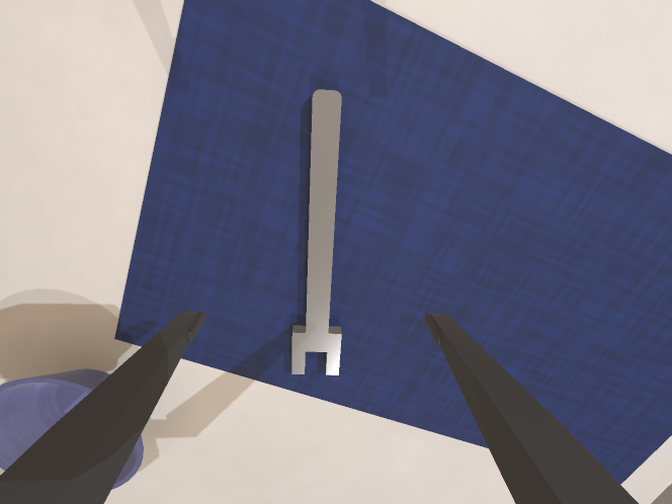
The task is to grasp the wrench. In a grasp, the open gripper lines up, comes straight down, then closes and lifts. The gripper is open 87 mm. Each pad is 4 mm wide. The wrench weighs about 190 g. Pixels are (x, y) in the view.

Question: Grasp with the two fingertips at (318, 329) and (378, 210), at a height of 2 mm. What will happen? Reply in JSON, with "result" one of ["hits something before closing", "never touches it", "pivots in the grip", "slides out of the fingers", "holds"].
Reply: {"result": "hits something before closing"}
